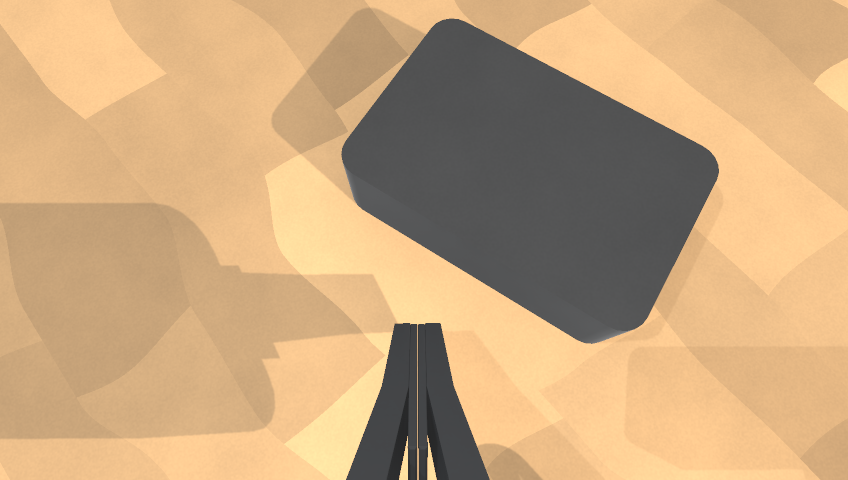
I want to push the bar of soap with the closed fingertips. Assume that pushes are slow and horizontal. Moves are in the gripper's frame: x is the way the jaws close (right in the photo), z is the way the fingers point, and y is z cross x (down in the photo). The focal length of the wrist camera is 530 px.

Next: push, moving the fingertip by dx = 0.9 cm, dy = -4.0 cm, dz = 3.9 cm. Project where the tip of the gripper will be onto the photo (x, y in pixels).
[448, 154]

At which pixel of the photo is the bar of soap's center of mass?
[520, 180]

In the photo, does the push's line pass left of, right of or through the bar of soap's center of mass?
Left of it

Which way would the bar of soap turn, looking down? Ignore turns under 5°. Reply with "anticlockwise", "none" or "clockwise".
clockwise
